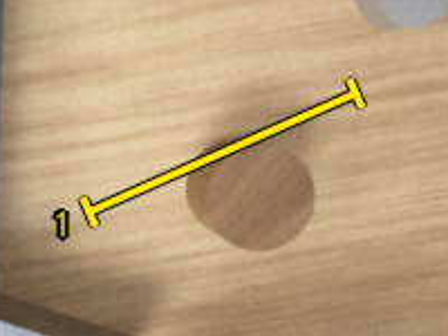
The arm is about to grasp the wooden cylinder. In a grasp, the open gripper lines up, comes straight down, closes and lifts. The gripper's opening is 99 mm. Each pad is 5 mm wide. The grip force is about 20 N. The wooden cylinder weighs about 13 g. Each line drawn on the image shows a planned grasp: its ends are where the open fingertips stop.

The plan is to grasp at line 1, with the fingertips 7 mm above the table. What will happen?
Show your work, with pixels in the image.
Open fingertips: (89, 211) and (355, 93)
Way in: clear.
The fingers overlap it by 15 mm from their tips.
They meet a corner or a slope.
That's too steep for friction to hold.
Answer: It slips out as the fingers close.
